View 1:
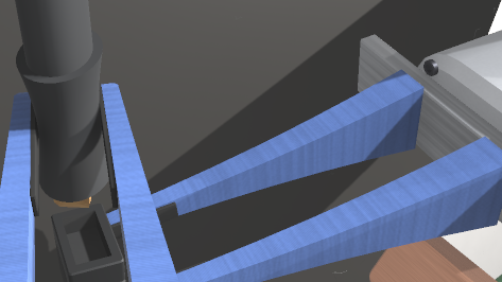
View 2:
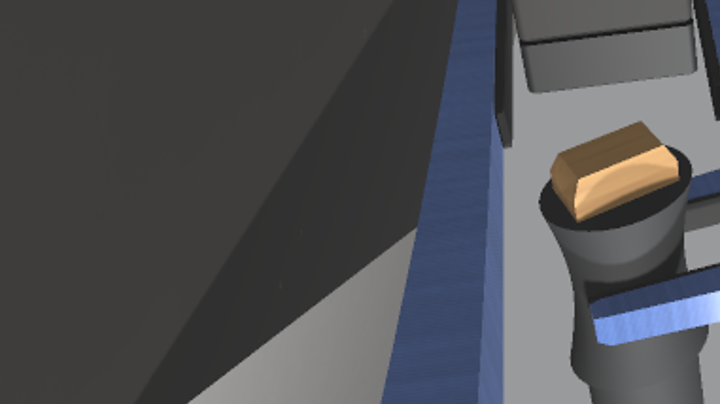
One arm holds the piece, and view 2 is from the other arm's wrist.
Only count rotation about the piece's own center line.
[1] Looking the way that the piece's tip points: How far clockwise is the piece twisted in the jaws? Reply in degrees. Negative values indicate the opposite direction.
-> 13

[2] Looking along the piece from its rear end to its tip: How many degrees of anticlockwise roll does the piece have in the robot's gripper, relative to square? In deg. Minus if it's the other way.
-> -13

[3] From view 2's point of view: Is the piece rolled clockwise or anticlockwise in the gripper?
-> Anticlockwise

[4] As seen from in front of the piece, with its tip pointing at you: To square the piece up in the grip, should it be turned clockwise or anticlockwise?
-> Clockwise
